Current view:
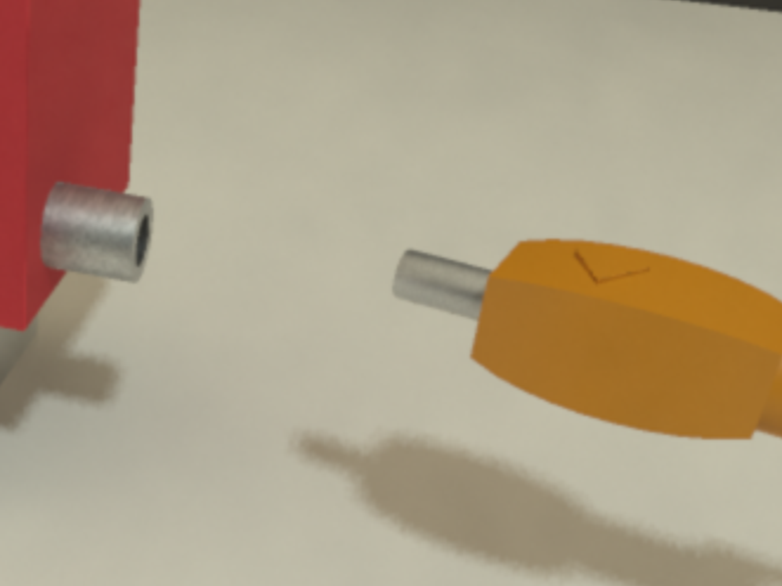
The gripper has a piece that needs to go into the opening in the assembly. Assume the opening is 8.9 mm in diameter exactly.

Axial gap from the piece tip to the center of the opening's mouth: 45 mm
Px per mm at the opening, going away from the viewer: 1.2
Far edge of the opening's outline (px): [147, 241]
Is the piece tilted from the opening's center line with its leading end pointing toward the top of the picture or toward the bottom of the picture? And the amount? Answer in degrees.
Up, 5 degrees
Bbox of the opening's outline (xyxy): [135, 214, 148, 266]
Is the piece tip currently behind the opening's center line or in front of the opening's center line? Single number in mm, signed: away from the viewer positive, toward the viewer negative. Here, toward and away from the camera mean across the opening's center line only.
-18
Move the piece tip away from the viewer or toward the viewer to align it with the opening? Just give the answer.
Away
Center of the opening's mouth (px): [142, 240]
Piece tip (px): [401, 273]
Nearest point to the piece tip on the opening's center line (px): [399, 287]
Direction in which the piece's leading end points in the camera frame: [-0.88, -0.32, 0.35]
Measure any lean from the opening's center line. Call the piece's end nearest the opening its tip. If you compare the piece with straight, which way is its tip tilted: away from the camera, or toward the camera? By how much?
Away from the camera, 15 degrees
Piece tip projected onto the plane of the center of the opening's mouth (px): [122, 223]
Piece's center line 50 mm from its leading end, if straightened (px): [732, 332]
